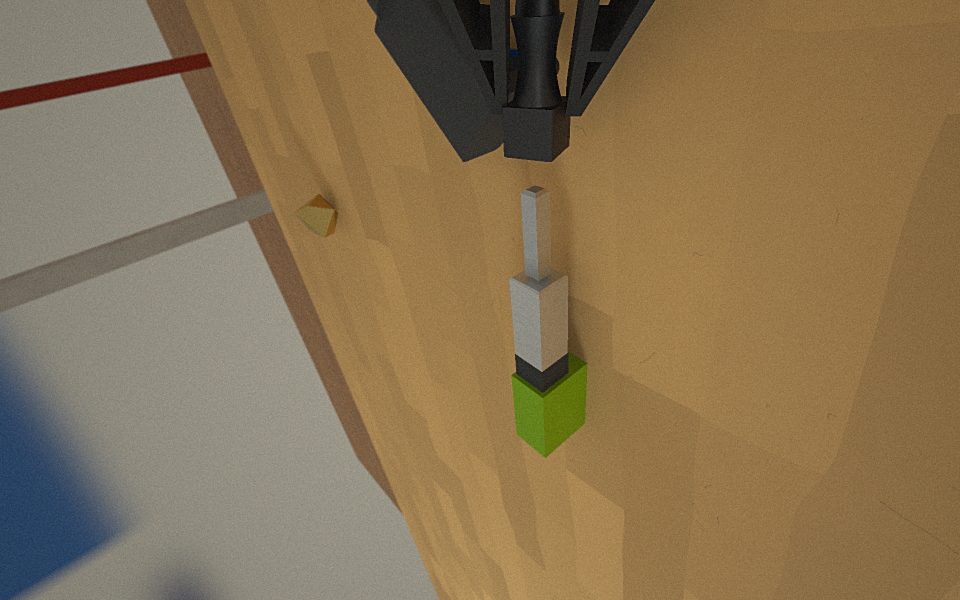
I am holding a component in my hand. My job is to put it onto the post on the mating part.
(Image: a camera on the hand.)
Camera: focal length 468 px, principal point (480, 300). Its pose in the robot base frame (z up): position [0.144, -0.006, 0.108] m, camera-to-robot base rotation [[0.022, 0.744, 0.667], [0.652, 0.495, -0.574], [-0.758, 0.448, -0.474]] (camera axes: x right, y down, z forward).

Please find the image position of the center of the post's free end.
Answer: (535, 189)
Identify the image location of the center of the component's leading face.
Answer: (537, 151)
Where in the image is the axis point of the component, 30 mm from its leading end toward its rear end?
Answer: (537, 24)
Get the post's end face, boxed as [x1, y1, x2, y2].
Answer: [525, 185, 544, 193]
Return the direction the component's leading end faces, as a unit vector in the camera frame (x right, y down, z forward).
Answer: [0.07, 0.81, 0.58]
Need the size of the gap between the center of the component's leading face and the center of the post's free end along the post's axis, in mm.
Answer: 12 mm
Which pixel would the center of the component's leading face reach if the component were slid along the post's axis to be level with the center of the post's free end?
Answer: (538, 193)
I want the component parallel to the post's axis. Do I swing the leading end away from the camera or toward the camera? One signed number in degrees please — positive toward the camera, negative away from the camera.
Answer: -1
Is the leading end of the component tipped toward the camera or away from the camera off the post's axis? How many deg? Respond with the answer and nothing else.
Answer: Toward, 1°
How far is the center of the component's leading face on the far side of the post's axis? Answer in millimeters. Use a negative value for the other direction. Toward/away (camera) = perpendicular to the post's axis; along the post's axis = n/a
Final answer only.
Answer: -3
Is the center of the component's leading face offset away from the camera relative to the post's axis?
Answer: No
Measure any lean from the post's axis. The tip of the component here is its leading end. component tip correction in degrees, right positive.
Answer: 2
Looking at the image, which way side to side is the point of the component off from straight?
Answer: Left
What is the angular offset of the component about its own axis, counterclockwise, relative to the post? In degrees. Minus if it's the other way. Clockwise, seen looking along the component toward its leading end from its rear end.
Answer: 22
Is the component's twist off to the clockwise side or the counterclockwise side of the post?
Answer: counterclockwise
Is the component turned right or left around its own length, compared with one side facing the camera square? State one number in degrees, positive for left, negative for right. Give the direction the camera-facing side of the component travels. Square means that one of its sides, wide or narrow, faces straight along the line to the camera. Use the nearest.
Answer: 22
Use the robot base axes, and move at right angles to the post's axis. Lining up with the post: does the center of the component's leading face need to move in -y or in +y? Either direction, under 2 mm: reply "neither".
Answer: -y
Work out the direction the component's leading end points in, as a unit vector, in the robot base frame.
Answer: [0.99, 0.11, 0.03]
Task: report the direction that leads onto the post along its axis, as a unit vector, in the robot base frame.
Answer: [0.99, 0.13, 0.00]
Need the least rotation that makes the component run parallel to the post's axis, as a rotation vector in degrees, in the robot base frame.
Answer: [0, 2, 1]
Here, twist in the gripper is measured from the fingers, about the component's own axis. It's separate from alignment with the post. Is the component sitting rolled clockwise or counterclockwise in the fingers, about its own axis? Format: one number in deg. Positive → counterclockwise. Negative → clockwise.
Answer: -22
